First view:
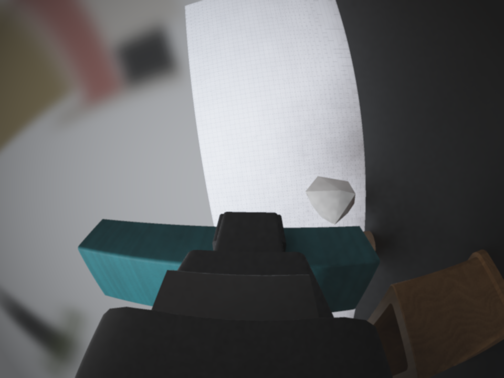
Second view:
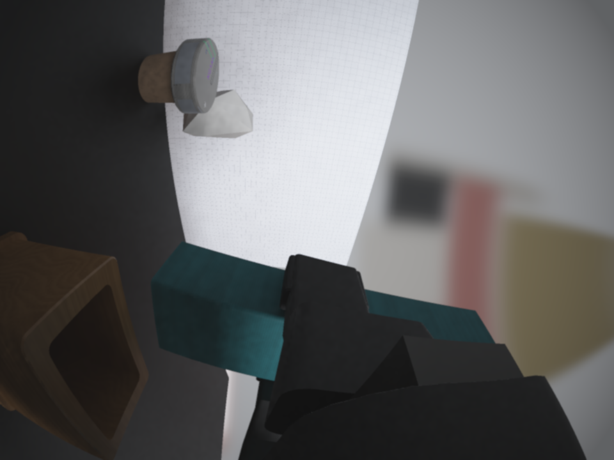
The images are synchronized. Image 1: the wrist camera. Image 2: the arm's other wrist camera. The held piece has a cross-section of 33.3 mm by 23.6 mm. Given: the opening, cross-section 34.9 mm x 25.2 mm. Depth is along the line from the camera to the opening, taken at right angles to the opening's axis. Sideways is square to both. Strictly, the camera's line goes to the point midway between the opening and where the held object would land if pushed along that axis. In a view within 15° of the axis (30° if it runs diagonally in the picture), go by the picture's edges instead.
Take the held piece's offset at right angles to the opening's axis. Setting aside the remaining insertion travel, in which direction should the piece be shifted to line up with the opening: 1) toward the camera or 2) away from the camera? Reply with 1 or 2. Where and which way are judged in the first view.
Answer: 1

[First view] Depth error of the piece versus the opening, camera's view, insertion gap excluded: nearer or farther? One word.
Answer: farther

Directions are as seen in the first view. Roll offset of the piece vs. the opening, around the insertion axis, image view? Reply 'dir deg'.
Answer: ccw 8

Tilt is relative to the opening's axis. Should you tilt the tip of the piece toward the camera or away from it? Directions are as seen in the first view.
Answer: toward

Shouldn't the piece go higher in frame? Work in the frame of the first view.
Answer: No
